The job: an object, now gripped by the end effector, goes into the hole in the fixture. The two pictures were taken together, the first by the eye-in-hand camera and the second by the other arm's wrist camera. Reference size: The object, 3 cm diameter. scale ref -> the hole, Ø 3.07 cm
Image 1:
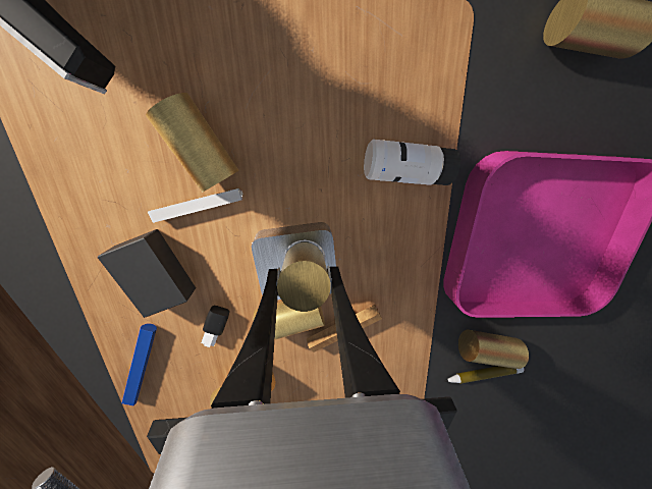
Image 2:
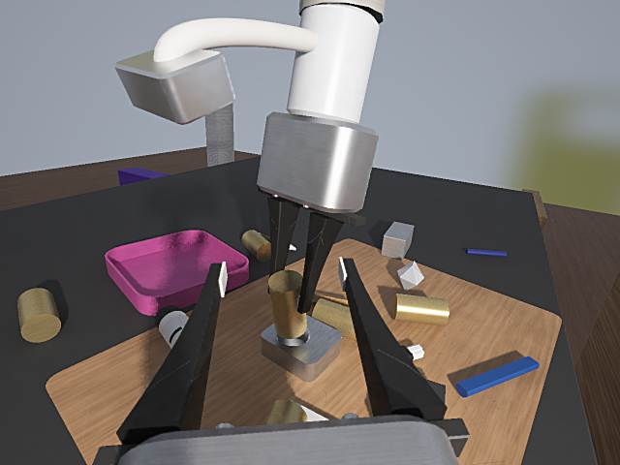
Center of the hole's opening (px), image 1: (304, 260)
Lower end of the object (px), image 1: (304, 261)
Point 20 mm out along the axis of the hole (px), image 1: (304, 271)
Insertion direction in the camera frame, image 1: [-0.09, -0.37, 0.93]
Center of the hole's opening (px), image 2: (292, 333)
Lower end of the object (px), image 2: (291, 326)
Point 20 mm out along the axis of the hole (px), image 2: (293, 316)
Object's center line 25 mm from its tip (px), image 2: (288, 306)
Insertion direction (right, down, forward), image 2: [-0.06, 0.92, 0.38]
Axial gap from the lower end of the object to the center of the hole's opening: 10.2 mm
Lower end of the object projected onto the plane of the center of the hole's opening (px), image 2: (290, 335)
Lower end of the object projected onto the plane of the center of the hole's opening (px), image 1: (304, 256)
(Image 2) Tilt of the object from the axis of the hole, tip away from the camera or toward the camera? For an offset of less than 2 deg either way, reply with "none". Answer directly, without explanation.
Away
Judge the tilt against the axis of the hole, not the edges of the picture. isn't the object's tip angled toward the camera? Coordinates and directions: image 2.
no
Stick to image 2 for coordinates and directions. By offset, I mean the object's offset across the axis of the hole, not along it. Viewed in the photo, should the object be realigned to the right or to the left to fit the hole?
Right
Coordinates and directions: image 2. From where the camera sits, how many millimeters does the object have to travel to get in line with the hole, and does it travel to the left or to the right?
2.2 mm, to the right
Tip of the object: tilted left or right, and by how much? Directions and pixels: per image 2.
Right by 6.7°
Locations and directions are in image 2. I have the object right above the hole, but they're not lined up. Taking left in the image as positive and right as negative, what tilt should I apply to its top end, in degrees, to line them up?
-6.7°
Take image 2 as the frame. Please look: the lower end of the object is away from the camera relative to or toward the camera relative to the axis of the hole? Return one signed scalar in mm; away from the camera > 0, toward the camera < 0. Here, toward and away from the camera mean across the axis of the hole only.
-2.4
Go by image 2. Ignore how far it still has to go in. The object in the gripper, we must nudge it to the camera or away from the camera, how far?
Away from the camera, 2.4 mm.
